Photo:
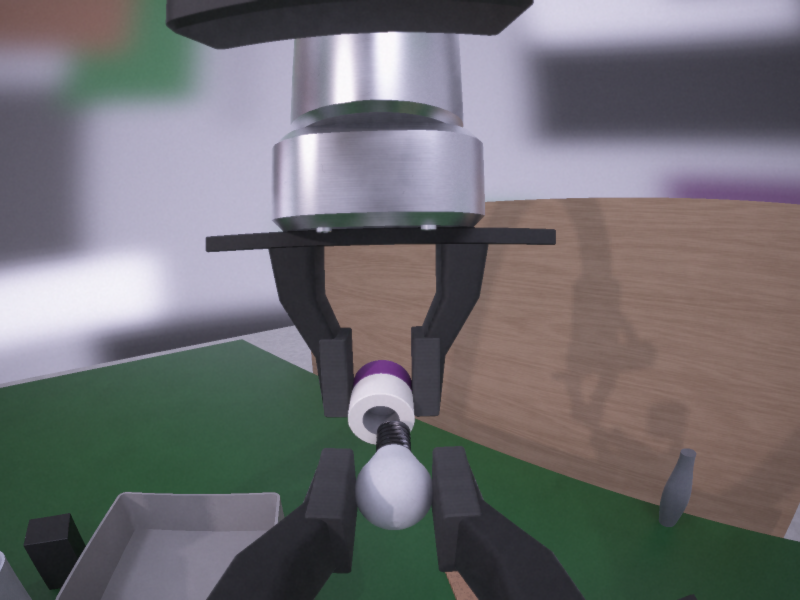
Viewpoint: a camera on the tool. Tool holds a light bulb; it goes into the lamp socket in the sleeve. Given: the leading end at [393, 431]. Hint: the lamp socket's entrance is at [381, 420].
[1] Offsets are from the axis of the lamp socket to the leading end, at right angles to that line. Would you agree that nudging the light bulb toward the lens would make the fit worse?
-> No
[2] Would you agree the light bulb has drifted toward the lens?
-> No
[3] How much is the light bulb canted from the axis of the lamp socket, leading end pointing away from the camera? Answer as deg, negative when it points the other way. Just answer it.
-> -6
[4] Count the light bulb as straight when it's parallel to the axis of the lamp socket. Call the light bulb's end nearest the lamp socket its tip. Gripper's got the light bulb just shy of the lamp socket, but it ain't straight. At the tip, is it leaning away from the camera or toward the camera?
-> Toward
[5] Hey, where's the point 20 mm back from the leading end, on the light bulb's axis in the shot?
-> [393, 475]
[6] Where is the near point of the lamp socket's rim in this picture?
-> [381, 405]
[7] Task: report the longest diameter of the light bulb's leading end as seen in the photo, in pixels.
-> 33
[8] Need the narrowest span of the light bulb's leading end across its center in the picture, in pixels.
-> 22
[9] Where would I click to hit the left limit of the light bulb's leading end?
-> [377, 430]
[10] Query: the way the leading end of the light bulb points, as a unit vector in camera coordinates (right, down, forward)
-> [-0.02, -0.48, 0.88]
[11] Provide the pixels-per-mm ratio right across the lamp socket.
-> 2.8
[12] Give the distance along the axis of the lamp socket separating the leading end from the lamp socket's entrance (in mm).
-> 3
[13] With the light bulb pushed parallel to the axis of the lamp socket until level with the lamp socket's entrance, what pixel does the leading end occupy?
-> [393, 426]
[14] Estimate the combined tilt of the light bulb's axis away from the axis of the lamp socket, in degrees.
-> 6
